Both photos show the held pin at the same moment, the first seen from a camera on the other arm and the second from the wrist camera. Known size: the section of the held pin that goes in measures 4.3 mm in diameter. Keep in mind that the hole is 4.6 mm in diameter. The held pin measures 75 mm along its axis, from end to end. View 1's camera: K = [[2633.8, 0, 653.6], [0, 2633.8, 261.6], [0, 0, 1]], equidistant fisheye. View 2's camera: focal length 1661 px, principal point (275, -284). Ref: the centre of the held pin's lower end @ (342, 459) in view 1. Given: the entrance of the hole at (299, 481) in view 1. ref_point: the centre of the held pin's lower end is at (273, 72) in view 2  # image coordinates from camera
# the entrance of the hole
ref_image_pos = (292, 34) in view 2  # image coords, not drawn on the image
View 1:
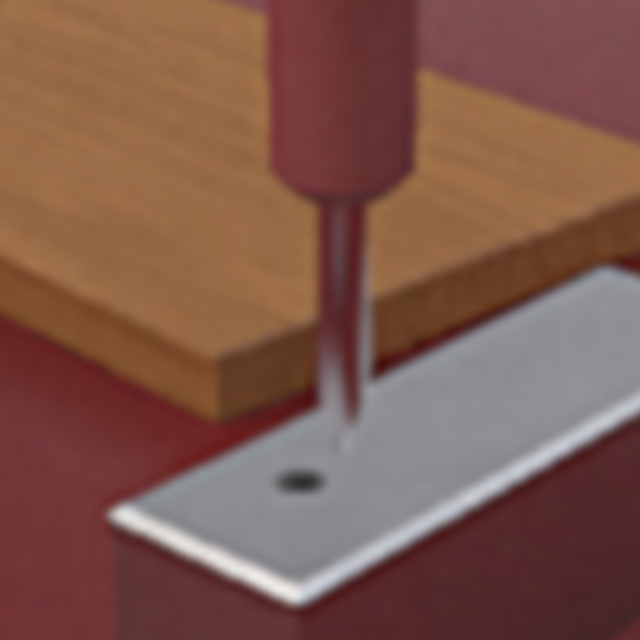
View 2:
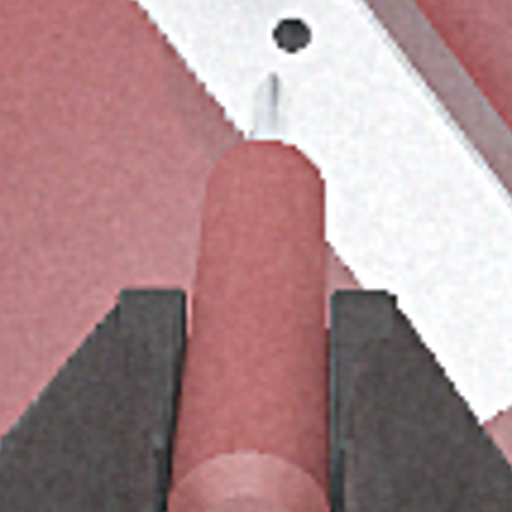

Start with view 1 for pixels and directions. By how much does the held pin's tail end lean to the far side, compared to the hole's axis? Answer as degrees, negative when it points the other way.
0

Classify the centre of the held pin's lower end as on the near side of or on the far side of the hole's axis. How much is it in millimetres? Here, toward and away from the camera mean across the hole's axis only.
near side, 2 mm

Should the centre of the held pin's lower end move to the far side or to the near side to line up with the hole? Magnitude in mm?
far side, 2 mm
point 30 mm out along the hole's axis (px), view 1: (297, 156)
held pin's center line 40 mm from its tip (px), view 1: (343, 12)
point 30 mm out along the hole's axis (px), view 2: (289, 165)
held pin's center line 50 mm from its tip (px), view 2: (258, 334)
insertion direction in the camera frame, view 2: [0.02, -0.24, 0.97]
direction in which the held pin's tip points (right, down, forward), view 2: [0.02, -0.24, 0.97]
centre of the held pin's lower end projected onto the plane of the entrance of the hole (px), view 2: (273, 61)
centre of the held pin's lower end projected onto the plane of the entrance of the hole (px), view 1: (342, 489)
